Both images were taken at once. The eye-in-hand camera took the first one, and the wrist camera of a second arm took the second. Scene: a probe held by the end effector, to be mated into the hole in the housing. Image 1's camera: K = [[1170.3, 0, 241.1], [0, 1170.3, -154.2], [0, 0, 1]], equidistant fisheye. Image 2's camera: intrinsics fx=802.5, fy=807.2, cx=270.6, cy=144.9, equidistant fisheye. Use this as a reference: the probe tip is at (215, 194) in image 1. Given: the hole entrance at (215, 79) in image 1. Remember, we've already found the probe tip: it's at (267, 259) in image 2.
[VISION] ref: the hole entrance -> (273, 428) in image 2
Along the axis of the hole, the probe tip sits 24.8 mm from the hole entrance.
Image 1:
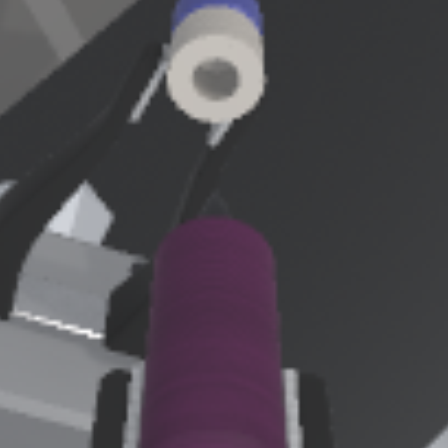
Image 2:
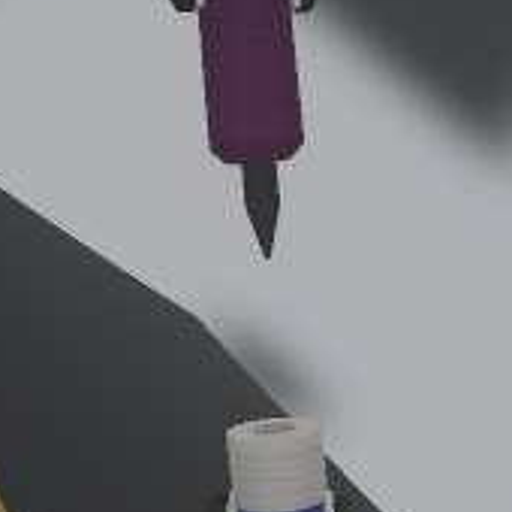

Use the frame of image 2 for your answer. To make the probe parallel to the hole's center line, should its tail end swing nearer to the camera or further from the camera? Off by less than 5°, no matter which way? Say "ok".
ok

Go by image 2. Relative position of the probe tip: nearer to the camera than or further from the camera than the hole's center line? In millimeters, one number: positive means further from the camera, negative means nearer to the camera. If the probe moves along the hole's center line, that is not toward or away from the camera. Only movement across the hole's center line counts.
-3.6
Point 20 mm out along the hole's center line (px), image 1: (214, 148)
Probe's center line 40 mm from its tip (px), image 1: (213, 406)
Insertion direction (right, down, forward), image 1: [-0.01, -0.26, 0.97]
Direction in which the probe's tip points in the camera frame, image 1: [-0.01, -0.25, 0.97]
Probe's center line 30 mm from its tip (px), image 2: (248, 48)
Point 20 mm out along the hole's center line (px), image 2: (260, 293)
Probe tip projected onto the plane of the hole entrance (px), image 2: (284, 433)
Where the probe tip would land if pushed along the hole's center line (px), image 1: (216, 103)

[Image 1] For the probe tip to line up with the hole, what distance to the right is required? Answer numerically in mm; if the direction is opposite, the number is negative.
-0.2
